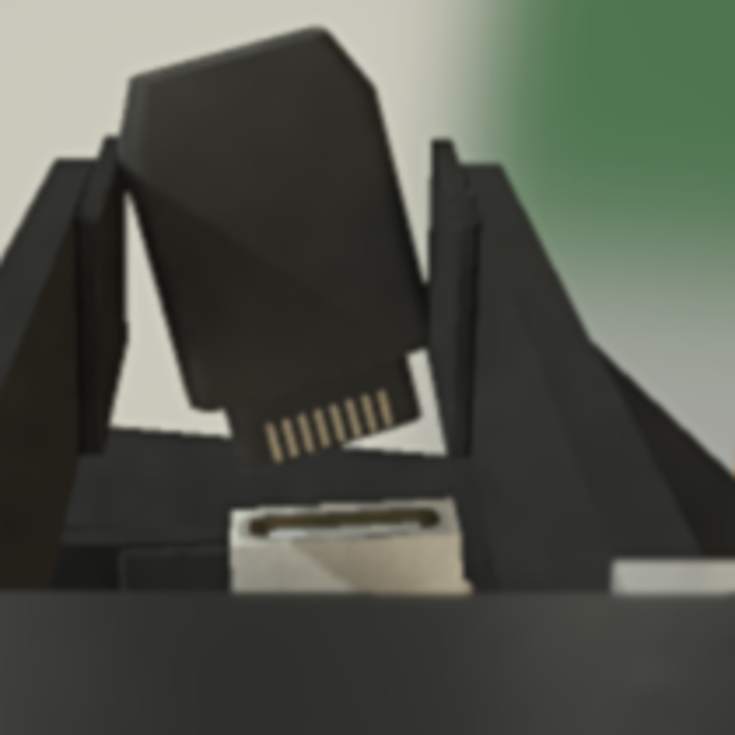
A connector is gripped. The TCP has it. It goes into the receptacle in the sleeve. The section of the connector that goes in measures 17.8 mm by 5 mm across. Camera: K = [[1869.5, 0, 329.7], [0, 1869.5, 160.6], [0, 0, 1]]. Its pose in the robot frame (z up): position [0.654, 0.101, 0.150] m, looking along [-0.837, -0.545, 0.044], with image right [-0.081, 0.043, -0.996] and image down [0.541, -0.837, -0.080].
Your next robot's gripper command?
Tilt the connector's back end 11 degrees to the right, pivoting on its tip. Roll it 9 degrees clockwise, as seen from its back end. Move the connector 1 mm to the right. Then slide it straight in.
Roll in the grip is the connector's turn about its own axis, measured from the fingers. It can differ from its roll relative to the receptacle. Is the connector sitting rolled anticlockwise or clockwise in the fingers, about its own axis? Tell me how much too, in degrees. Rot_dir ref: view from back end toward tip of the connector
Anticlockwise, 9 degrees
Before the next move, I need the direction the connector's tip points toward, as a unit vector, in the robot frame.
[0.33, -0.89, -0.31]
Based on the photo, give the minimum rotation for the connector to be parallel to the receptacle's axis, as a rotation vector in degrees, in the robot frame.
[-11, -4, 0]
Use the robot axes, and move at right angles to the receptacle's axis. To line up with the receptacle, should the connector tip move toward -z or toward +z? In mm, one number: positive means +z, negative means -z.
-1
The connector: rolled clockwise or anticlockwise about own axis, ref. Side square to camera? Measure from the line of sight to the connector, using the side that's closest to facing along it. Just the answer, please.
Anticlockwise
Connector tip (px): (331, 440)
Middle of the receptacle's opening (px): (344, 522)
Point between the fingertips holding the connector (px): (277, 241)
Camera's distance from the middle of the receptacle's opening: 18.0 cm
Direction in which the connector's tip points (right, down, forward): [0.25, 0.95, 0.19]
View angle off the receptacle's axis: 67 degrees
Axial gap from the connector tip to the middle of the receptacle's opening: 8 mm
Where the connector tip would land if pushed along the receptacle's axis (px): (335, 523)
